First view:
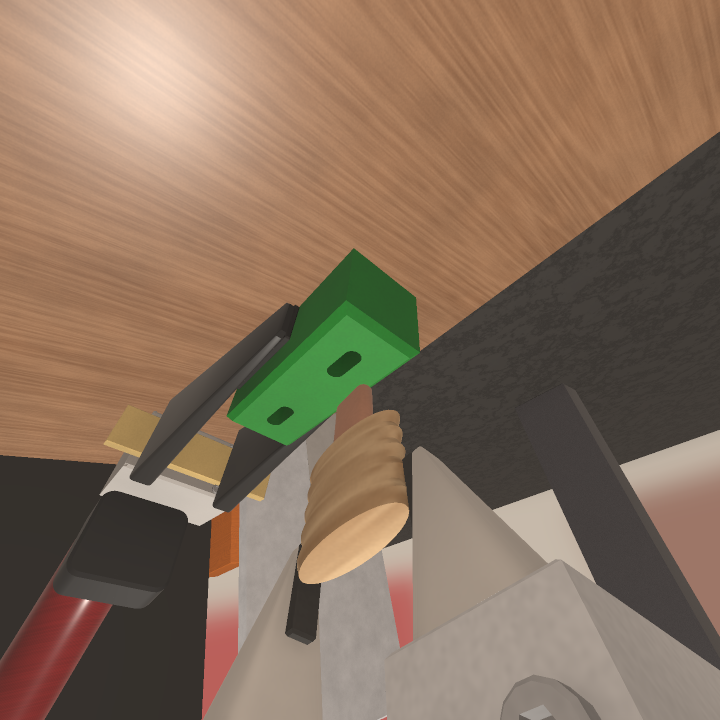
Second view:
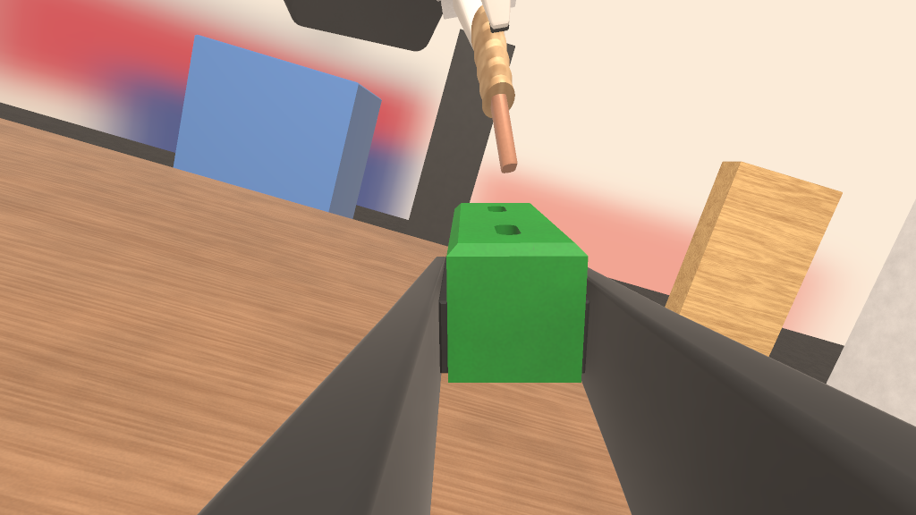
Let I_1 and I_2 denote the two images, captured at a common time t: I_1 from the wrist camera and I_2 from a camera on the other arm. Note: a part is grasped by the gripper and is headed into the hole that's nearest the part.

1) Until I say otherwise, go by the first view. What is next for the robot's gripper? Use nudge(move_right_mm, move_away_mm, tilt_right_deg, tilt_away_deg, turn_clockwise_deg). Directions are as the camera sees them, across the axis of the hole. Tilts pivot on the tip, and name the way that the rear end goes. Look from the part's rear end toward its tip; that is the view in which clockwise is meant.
nudge(-4.1, -0.8, -2, 18, 0)

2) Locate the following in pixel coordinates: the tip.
(354, 399)

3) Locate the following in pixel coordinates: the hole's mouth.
(343, 364)

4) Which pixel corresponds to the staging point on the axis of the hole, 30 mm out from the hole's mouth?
(332, 452)

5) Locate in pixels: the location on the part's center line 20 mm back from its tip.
(352, 447)

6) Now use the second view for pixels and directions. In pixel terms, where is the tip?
(509, 168)

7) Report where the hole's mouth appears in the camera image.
(496, 208)

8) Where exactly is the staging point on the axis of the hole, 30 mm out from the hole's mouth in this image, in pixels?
(497, 108)

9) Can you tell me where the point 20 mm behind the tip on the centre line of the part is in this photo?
(499, 106)

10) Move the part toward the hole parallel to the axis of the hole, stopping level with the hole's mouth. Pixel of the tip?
(508, 208)

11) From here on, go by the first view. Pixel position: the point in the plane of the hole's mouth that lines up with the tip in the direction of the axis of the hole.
(357, 367)

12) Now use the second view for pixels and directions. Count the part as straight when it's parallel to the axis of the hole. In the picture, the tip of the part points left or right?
right
